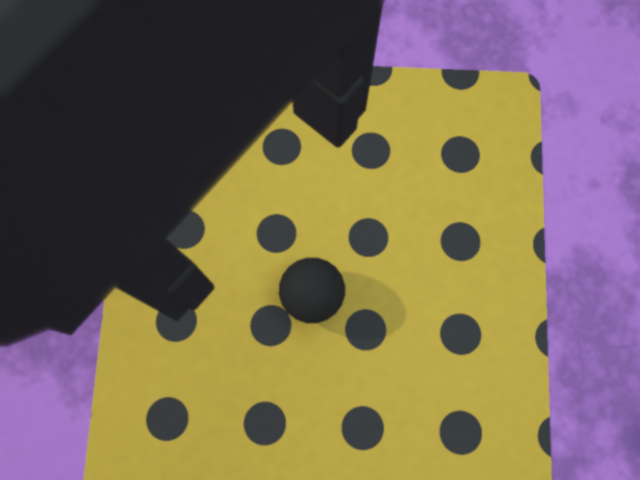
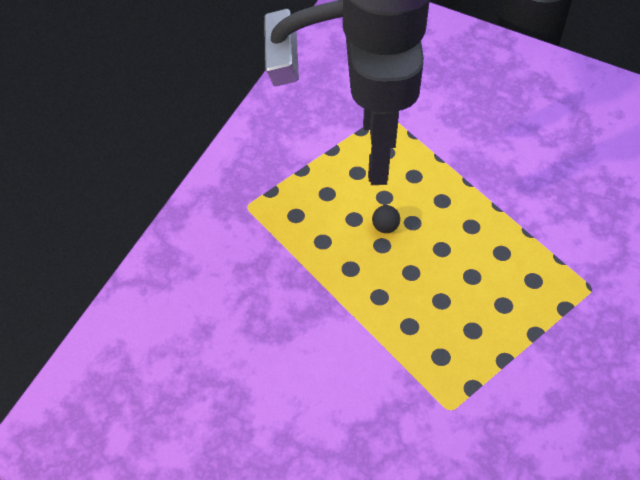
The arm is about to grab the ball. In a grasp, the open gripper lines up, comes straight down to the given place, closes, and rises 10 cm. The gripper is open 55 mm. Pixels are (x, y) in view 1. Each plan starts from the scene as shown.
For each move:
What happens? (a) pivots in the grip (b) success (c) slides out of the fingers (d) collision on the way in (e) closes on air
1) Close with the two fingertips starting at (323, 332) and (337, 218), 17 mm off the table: b
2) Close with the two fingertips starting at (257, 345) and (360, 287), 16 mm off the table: b
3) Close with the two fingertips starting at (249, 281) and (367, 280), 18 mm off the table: b
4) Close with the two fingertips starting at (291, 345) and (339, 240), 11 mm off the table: b
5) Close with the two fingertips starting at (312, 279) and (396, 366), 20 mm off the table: d
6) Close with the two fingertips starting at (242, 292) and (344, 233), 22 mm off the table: c
